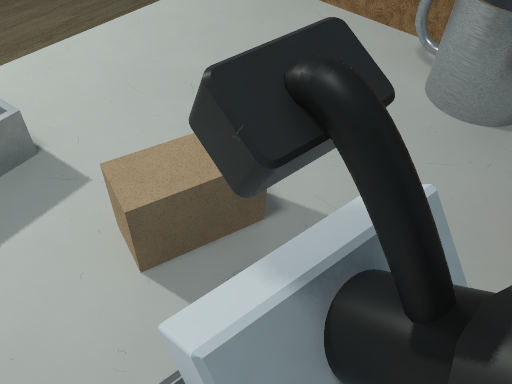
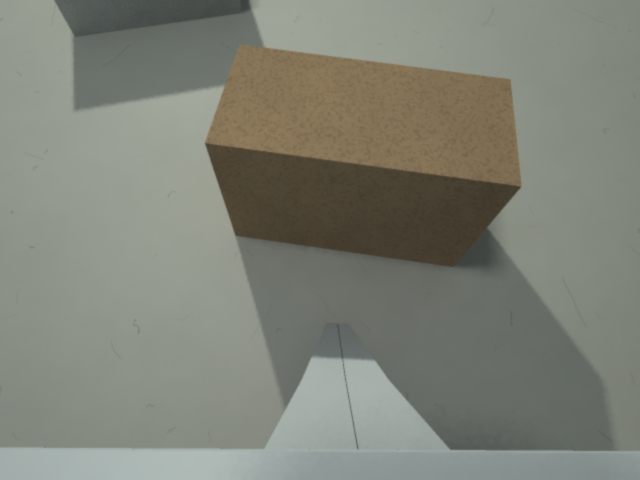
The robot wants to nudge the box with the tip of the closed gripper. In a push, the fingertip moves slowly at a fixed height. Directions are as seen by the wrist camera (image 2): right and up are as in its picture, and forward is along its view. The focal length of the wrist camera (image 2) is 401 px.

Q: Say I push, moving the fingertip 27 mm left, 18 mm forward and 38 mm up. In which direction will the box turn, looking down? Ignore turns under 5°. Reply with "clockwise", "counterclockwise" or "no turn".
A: clockwise

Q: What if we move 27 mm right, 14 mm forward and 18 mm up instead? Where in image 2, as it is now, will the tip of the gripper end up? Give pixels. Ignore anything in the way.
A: (409, 271)
